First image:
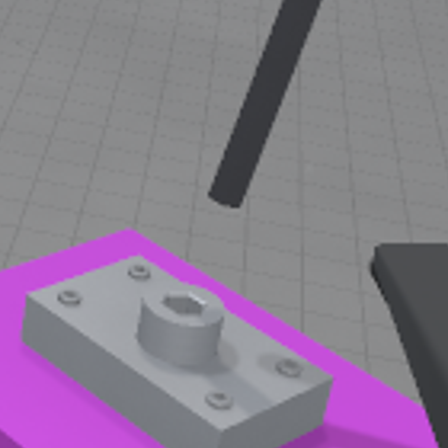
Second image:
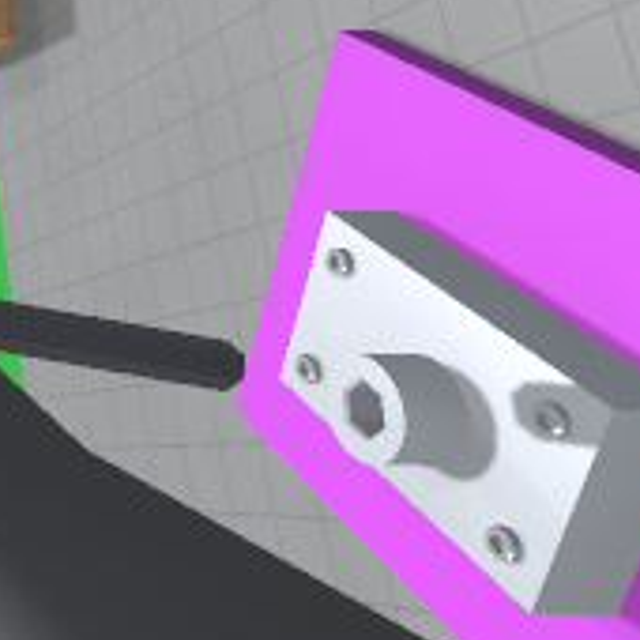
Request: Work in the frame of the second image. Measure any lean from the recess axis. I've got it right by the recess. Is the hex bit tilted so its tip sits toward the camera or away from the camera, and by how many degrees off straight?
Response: Tip away from the camera, 9°
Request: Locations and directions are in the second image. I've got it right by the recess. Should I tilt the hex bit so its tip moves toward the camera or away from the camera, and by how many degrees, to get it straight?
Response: Tip toward the camera, 9°
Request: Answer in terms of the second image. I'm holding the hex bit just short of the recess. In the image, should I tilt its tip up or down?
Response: Up
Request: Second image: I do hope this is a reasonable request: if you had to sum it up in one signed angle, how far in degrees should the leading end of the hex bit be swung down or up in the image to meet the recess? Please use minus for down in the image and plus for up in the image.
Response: +9°
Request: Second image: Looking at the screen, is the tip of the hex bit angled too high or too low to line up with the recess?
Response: Too low
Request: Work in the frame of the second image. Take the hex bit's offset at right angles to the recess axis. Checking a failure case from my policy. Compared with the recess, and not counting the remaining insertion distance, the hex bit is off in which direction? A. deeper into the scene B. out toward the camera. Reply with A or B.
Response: B
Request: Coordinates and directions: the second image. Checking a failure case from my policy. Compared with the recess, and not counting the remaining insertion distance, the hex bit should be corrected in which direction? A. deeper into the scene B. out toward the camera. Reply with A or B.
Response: A
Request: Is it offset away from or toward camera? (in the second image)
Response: Toward
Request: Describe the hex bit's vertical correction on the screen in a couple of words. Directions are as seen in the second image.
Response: Move it down
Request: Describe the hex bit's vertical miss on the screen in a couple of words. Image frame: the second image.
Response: Too far up
